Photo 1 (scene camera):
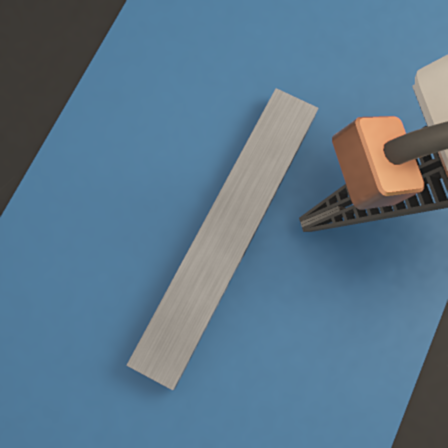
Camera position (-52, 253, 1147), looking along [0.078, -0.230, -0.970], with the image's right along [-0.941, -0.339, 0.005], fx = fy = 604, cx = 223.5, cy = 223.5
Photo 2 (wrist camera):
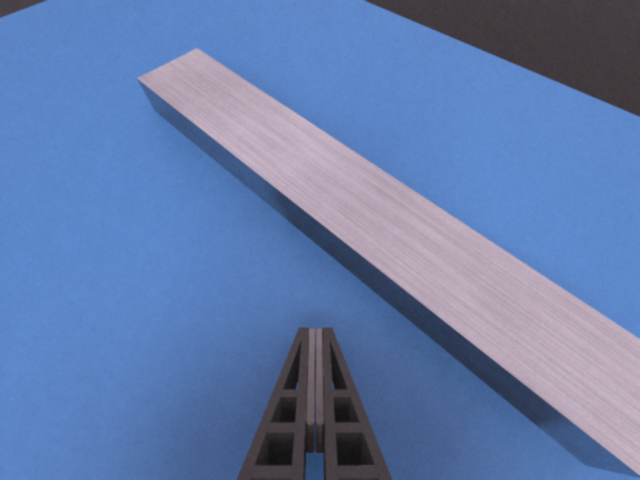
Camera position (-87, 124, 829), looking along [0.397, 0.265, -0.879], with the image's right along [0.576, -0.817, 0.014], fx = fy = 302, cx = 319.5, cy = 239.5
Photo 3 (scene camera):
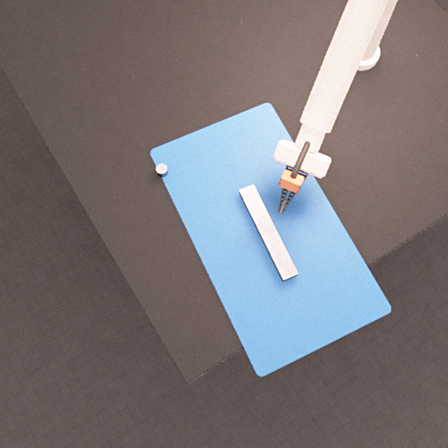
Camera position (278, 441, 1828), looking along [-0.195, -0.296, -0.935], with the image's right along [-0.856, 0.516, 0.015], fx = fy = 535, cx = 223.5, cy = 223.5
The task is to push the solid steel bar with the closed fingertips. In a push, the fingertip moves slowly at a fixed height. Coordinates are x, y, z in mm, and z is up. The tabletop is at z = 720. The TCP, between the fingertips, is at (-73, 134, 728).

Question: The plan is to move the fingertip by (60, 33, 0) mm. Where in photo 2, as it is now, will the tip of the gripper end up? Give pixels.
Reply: (334, 176)

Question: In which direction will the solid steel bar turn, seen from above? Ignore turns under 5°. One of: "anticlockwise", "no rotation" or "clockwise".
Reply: no rotation

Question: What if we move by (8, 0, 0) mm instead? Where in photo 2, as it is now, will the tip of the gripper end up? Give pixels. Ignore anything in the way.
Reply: (328, 321)
